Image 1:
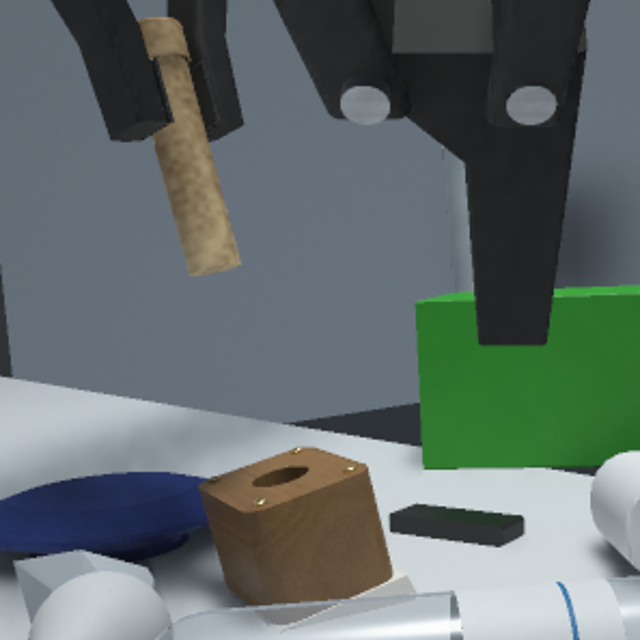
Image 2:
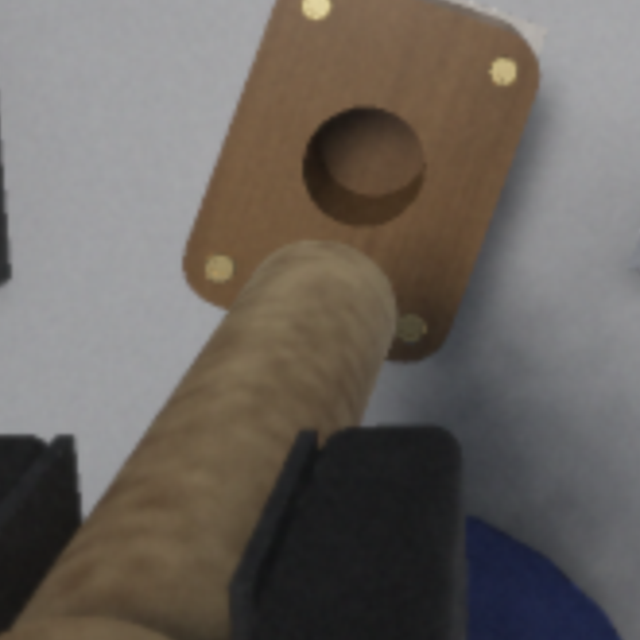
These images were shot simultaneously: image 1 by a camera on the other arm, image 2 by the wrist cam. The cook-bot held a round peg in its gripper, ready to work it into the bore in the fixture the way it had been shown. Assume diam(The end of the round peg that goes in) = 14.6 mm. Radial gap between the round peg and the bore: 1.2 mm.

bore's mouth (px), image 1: [280, 476]
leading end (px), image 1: [215, 269]
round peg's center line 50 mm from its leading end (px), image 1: [167, 92]
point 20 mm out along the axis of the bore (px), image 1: [263, 411]
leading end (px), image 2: [319, 312]
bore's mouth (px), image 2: [364, 167]
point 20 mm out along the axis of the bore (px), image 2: [353, 192]
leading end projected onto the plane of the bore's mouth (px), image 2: [365, 195]
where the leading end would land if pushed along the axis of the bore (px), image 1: [271, 476]
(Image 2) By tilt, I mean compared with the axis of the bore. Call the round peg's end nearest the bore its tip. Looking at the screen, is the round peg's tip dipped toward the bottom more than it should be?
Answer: No
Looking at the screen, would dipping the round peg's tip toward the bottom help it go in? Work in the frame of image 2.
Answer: Yes
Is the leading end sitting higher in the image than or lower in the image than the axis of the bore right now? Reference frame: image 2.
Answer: lower
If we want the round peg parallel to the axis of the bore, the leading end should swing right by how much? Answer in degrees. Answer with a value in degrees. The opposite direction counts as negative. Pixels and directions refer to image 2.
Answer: -6
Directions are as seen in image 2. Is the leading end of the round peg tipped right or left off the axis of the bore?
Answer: right
